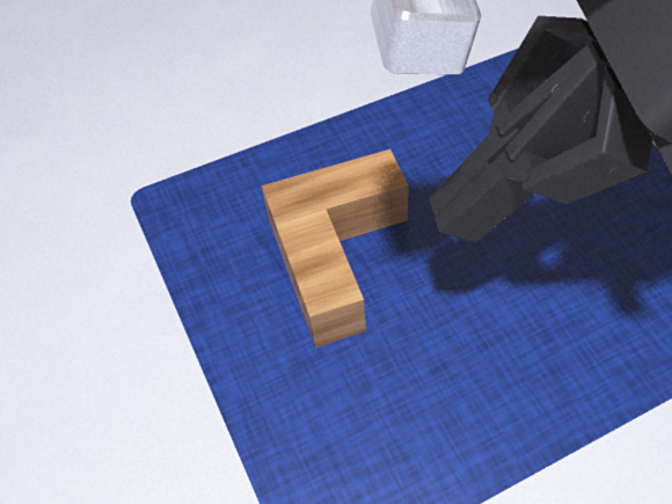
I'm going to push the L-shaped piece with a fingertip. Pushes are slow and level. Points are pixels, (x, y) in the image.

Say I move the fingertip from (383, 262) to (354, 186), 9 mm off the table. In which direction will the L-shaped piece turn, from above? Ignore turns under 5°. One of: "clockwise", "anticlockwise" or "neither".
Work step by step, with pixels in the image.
In the image, it goes mostly up.
The center of mass is at (330, 235). Projected to the push's height, it's at (331, 242).
The push's line passes right of the center of mass.
Pushing up, right of the center of mass, turns it counterclockwise.
Answer: anticlockwise
